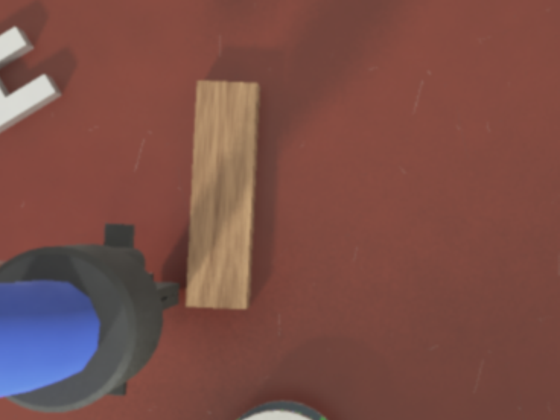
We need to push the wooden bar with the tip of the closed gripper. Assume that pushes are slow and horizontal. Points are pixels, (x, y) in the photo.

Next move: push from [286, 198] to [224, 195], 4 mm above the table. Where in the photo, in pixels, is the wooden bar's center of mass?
[223, 195]

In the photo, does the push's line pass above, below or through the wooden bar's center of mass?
Through it

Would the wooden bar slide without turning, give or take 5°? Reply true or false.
true
